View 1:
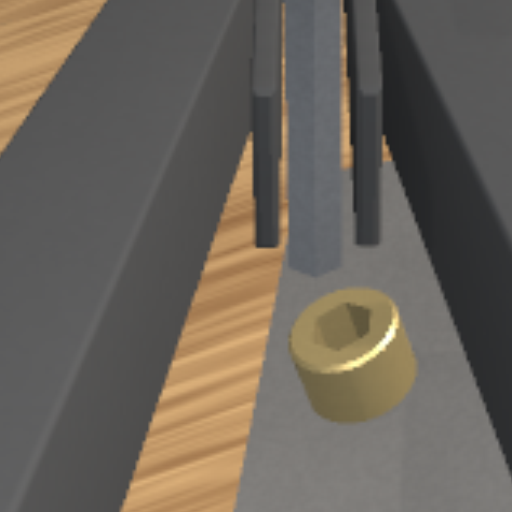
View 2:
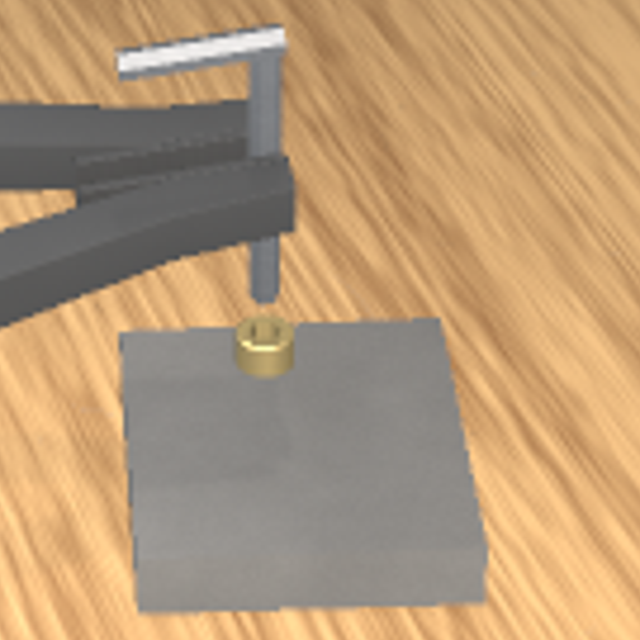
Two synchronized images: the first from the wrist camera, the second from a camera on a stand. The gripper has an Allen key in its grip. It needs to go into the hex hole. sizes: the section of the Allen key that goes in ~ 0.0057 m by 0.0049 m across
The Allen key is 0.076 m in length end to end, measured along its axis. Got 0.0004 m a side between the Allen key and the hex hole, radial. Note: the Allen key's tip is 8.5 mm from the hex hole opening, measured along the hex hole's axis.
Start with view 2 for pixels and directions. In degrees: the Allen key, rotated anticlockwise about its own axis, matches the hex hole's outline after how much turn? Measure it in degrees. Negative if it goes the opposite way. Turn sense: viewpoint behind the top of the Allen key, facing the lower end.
-7
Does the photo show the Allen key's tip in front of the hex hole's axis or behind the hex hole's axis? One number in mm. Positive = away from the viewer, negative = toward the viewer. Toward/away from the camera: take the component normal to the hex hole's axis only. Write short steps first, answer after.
View 2: lower end at (264, 294), hex hole at (265, 330)
View 1: lower end at (315, 259), hex hole at (341, 325)
Let g be the gap along the axis, d the offset away from view 2's camera, and s the offset to the right in view 2
s ≈ -0.1 mm
In view 2 it looks 6.8 mm out along the axis: 0.8 g + 0.6 d = 6.8
In view 1 it looks -0.1 mm across the axis (right is positive): -0.9 d + 0.43 s = -0.1
Solving: g = 8.5 mm, d = 0.1 mm
Final answer: 0.1
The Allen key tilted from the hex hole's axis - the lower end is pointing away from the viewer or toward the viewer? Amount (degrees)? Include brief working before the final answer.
If it were straight, the Allen key would be seen about 54° from end-on
It's seen about 36° from end-on
Its top leans 54 - 36 = 18° toward the viewer, so its lower end points away from the viewer
Final answer: 18° away
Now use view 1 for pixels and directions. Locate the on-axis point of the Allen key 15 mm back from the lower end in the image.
(314, 132)
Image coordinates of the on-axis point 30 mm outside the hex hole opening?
(244, 73)
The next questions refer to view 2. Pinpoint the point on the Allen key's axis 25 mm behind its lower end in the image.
(265, 213)
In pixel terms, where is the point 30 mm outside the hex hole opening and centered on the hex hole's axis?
(266, 201)
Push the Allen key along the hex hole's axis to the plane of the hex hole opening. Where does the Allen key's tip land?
(264, 330)
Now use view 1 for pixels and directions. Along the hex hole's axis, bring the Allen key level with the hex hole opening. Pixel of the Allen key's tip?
(341, 326)
